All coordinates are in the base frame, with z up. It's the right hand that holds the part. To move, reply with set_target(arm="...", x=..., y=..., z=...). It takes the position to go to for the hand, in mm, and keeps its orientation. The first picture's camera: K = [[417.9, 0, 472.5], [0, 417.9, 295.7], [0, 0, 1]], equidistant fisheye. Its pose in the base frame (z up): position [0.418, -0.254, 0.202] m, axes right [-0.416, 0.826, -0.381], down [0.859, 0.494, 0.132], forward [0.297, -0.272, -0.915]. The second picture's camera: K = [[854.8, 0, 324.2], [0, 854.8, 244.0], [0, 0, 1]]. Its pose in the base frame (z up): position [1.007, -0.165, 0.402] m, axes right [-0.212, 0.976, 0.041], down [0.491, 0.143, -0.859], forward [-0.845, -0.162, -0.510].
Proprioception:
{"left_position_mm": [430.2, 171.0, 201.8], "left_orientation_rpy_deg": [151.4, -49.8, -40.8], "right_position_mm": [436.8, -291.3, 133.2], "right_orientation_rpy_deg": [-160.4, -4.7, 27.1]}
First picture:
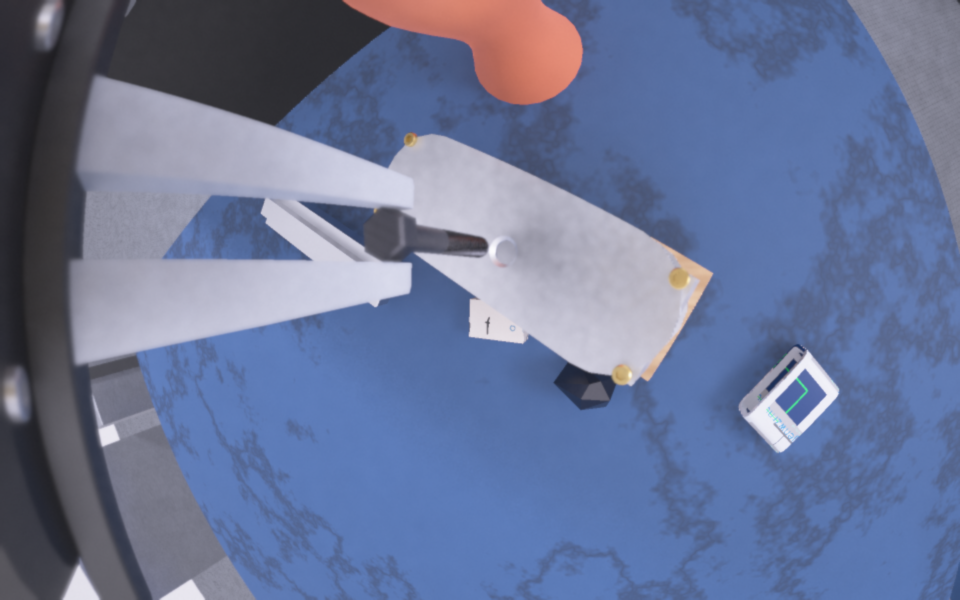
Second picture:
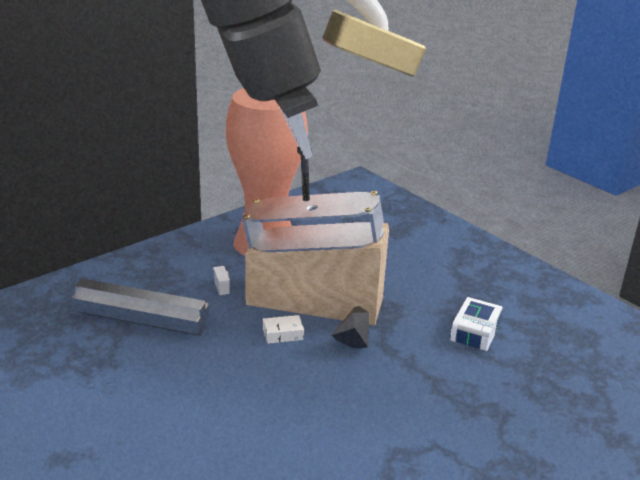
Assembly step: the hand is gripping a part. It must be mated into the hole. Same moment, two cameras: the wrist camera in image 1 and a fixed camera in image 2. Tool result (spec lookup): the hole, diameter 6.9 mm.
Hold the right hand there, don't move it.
set_target(arm="right", x=436.8, y=-291.3, z=133.2)
